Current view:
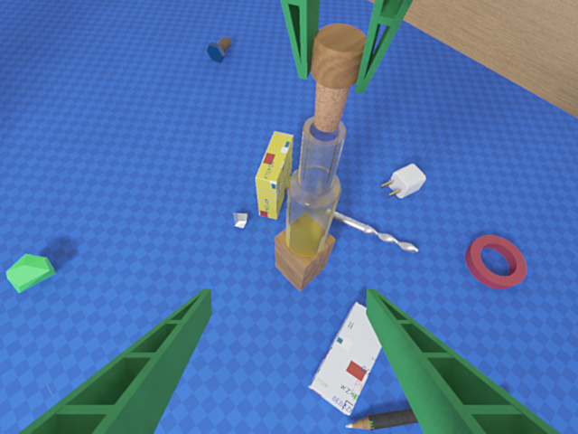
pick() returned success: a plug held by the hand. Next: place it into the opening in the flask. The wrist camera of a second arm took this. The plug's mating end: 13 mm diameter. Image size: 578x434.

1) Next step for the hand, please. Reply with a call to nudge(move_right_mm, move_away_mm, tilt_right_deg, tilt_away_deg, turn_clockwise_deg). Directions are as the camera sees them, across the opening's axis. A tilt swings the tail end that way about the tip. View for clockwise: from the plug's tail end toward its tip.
nudge(-0.3, -0.2, 0, 0, 0)
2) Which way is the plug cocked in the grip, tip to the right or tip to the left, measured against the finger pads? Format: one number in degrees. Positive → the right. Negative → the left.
0.0
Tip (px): (326, 123)
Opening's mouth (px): (324, 129)
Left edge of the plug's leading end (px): (314, 121)
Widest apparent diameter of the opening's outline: 31 px
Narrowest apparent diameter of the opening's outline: 22 px
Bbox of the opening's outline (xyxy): [309, 119, 339, 141]
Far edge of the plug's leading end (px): (328, 114)
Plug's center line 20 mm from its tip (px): (333, 83)
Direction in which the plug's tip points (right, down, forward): [-0.03, 0.49, 0.87]
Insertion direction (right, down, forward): [-0.03, 0.49, 0.87]
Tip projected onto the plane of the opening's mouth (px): (325, 129)
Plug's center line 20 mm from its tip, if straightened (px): (333, 83)
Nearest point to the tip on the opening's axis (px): (325, 123)
